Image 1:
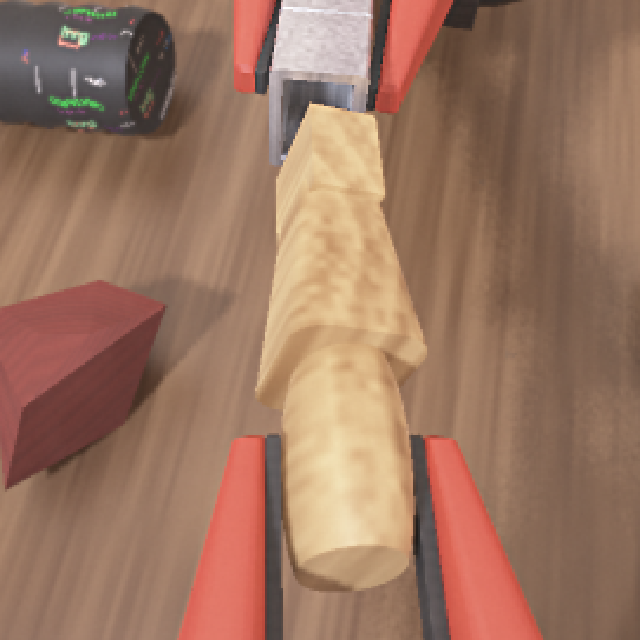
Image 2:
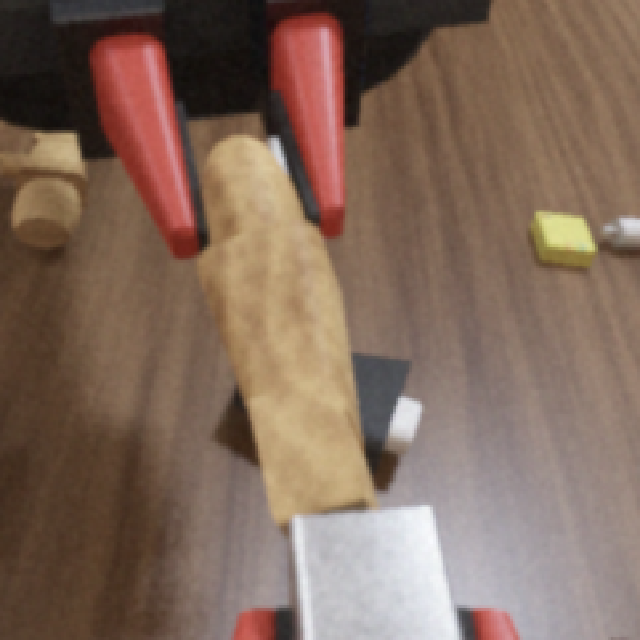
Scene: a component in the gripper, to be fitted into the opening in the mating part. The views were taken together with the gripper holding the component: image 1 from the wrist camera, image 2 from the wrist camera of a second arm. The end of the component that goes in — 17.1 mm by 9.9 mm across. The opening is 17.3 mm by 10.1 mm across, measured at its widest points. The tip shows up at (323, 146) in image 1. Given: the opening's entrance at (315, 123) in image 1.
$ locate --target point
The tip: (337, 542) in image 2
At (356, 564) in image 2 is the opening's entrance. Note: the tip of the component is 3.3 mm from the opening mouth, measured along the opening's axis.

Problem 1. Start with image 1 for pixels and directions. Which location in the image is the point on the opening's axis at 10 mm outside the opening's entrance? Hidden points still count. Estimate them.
(310, 174)
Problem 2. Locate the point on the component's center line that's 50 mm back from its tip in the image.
(344, 478)
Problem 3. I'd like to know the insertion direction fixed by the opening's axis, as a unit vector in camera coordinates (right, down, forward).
[0.11, -0.75, 0.65]
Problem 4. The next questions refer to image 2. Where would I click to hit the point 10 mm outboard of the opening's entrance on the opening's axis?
(343, 480)
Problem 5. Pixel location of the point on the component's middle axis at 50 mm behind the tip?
(255, 219)
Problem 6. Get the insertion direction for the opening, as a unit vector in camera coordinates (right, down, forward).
[0.08, 0.73, -0.68]
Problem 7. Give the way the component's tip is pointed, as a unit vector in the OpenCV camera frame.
[0.19, 0.74, -0.64]
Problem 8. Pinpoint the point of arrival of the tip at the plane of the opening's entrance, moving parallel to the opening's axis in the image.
(341, 570)
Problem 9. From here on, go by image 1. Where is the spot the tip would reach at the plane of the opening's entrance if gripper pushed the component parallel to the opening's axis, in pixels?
(325, 130)
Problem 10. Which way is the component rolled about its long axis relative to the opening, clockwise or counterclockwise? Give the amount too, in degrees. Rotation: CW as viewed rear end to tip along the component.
Clockwise, 15.2°
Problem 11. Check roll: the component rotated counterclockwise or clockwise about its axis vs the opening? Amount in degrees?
Clockwise, 15.2°
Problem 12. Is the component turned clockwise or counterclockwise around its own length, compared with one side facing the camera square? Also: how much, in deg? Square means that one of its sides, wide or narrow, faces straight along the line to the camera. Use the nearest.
Clockwise, 21.0°
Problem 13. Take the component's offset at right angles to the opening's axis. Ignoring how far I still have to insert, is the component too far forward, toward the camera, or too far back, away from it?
It's too far back.
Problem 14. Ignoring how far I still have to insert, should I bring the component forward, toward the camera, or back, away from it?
I should bring it forward.
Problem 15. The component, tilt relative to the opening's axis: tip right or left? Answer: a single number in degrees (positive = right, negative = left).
-6.5
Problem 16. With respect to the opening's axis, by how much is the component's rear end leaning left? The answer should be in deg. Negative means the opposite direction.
-6.5
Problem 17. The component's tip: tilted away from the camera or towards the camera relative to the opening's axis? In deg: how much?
Away, 2.1°
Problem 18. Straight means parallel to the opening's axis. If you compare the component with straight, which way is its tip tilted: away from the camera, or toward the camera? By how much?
Away from the camera, 2.1 degrees
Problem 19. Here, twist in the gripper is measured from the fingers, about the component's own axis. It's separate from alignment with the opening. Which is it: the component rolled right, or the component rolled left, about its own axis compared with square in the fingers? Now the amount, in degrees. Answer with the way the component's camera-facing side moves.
Right, 15.2°
